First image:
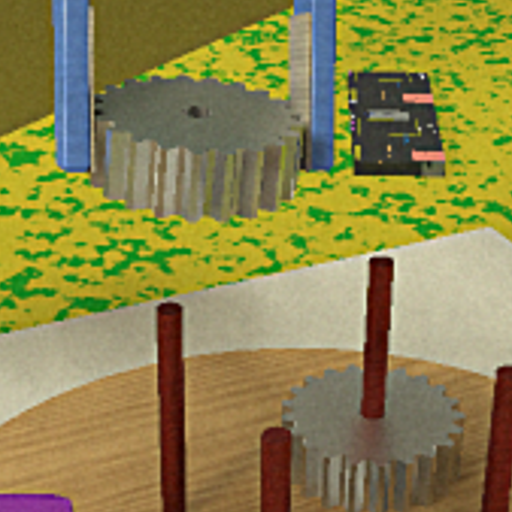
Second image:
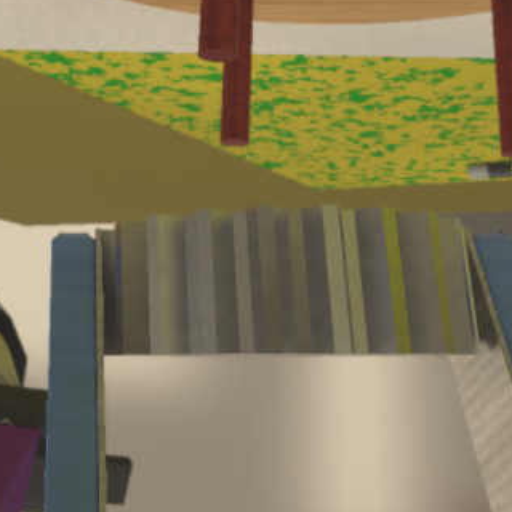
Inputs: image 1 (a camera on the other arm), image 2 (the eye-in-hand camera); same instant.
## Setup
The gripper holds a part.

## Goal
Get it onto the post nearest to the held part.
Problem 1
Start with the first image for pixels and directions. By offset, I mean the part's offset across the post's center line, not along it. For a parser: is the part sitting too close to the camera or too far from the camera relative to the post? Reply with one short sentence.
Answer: It is too far from the camera.
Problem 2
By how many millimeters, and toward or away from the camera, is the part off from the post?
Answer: 9.1 mm away from the camera.
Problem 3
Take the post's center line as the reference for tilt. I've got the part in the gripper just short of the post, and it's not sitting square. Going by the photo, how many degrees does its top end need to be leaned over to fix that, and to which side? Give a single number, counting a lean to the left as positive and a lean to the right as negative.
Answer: 5°
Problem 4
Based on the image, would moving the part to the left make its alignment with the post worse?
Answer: No
